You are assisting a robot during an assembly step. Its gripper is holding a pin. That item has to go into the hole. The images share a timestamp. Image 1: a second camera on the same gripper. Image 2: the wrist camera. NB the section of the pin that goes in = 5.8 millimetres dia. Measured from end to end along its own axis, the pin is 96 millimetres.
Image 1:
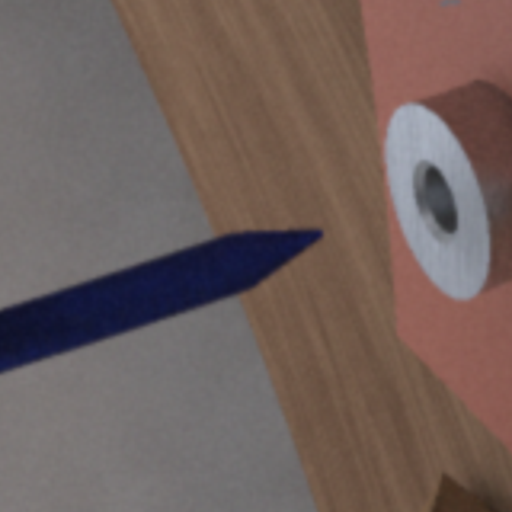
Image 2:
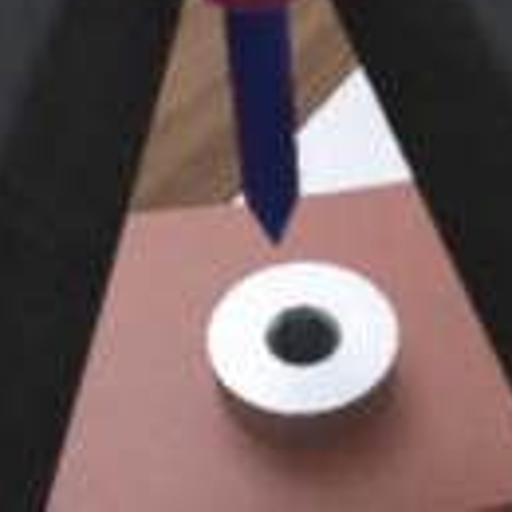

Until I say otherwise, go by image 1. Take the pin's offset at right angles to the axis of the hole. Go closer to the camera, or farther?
Closer.
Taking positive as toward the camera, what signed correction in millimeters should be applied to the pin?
+5.0 mm
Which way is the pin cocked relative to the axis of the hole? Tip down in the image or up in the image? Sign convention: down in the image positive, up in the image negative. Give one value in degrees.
0
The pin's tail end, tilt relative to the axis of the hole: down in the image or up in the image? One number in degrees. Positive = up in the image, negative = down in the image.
0
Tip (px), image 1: x=321, y=232
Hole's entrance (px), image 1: x=435, y=202
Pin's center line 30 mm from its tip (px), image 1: x=34, y=330
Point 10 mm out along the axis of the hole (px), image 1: x=346, y=234
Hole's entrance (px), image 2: x=303, y=335
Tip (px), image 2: x=276, y=243
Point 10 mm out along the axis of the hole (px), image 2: x=299, y=281
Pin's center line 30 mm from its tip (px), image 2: x=258, y=35
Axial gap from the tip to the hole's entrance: 10.5 mm
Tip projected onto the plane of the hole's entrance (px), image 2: x=281, y=301
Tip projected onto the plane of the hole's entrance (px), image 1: x=411, y=200
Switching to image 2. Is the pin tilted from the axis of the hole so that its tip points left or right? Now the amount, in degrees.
0°
